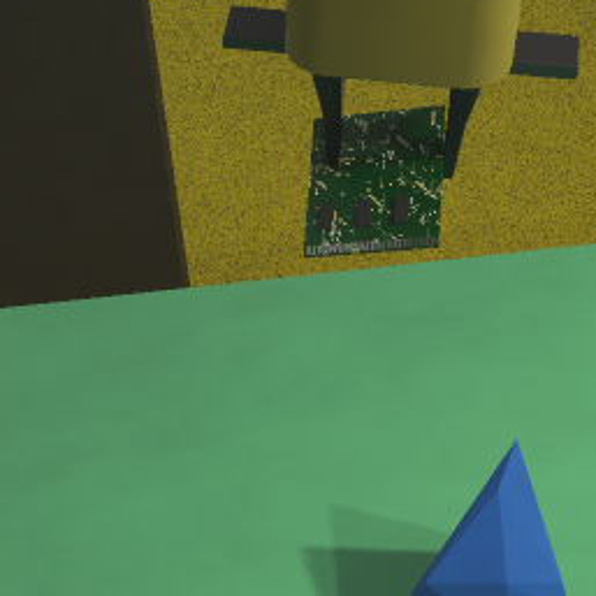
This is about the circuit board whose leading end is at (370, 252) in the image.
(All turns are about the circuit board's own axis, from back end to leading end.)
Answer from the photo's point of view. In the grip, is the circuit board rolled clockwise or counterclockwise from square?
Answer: counterclockwise
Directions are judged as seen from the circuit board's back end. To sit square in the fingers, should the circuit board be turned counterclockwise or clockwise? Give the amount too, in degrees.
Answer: counterclockwise, 15.2 deg
